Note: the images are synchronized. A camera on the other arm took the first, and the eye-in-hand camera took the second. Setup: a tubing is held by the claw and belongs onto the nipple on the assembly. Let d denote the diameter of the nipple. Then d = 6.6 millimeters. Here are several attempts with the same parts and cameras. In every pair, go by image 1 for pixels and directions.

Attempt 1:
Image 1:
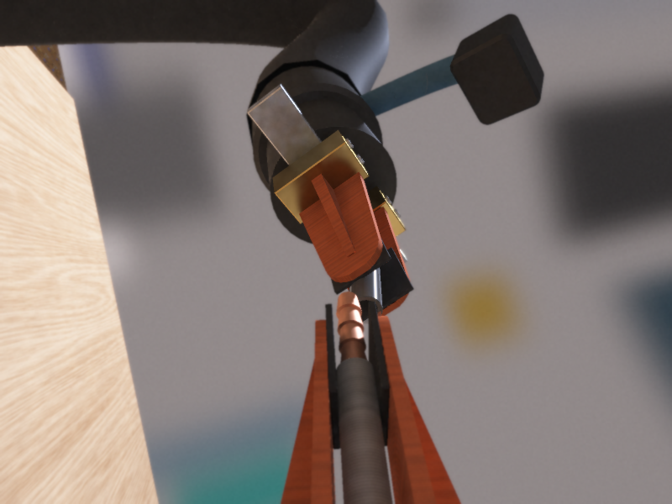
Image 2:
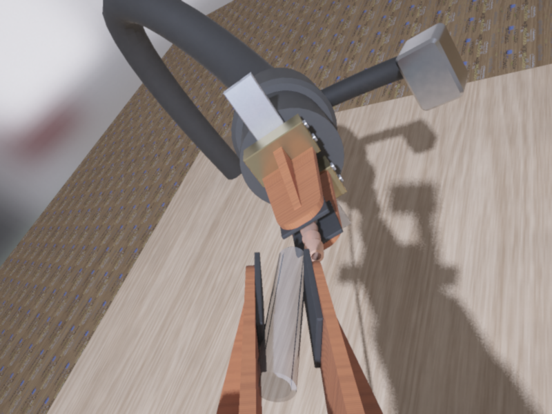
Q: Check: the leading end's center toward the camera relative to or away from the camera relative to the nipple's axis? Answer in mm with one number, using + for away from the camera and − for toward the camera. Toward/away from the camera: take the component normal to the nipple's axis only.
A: 6.5
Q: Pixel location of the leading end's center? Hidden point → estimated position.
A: [365, 310]
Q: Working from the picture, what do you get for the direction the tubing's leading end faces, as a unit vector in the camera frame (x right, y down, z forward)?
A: [-0.06, 0.45, -0.89]

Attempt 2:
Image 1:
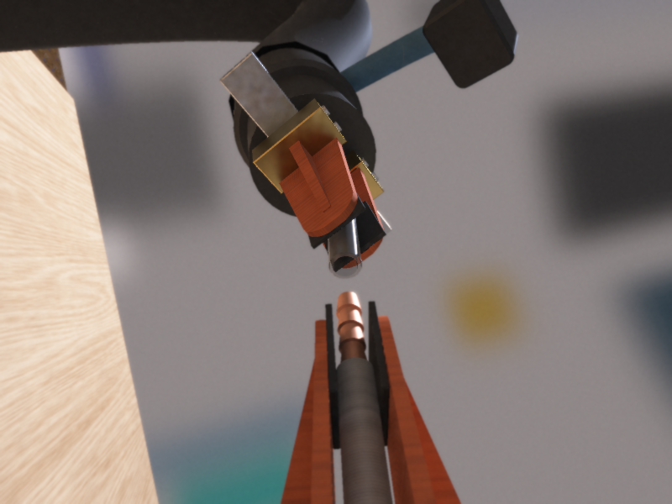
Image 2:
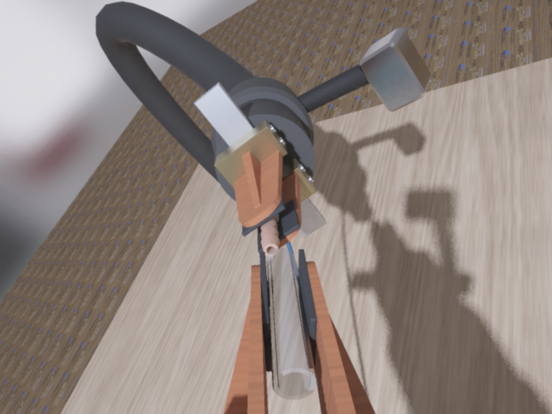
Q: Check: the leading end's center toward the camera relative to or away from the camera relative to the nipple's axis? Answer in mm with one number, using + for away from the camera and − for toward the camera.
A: -3.5
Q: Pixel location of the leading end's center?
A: [345, 266]
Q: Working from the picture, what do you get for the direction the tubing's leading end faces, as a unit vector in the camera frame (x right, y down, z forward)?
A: [0.03, 0.57, -0.82]
